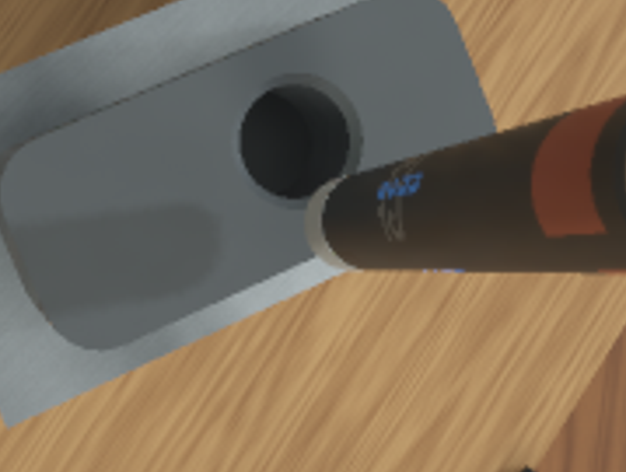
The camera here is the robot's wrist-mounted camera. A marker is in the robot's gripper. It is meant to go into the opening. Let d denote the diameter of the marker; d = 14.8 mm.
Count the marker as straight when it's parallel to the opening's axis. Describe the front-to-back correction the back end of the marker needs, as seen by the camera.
Leaning away from the camera
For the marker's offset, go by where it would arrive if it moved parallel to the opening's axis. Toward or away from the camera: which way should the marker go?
Toward the camera
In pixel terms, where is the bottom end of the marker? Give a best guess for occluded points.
x=348, y=223
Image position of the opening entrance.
x=298, y=141
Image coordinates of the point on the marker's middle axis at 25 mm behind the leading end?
x=393, y=217
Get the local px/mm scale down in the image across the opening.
6.0
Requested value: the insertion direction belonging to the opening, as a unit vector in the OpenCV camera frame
[-0.20, -0.01, 0.98]
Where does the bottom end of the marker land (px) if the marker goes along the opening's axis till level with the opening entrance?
x=325, y=221
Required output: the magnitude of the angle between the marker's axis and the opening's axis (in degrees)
7°
